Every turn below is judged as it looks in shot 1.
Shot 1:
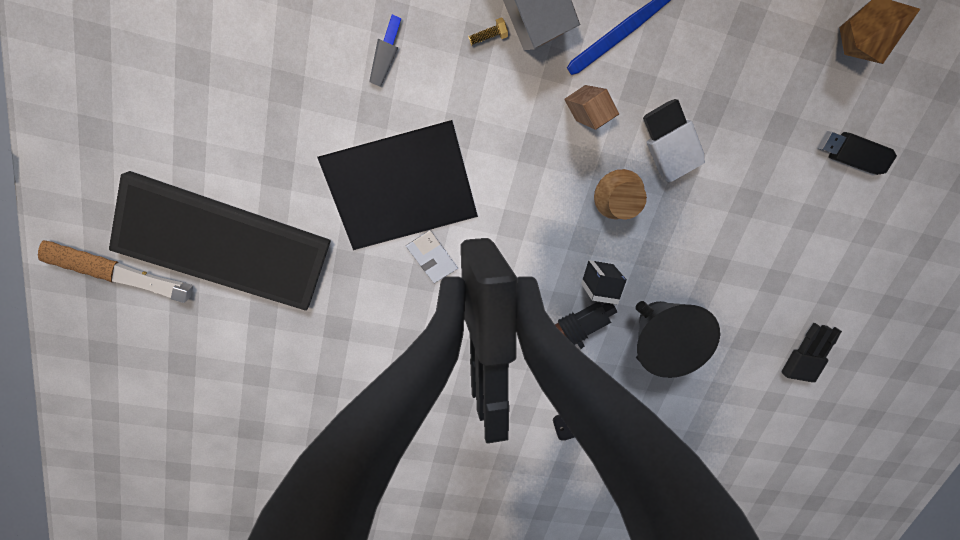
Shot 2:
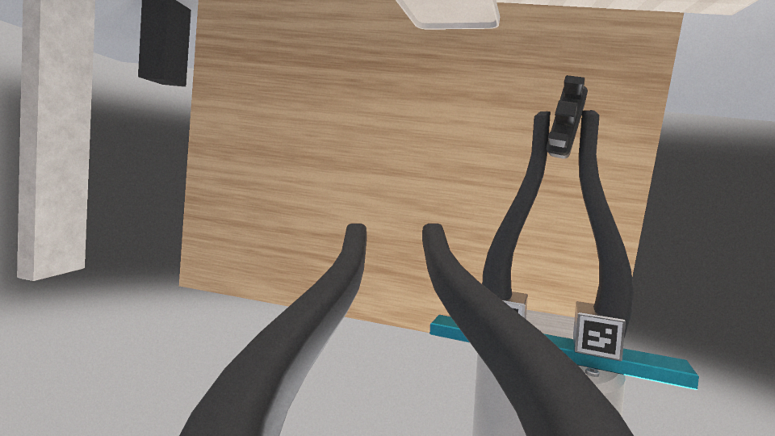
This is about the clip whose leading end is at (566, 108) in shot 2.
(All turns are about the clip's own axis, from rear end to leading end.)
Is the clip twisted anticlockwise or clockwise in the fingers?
Anticlockwise
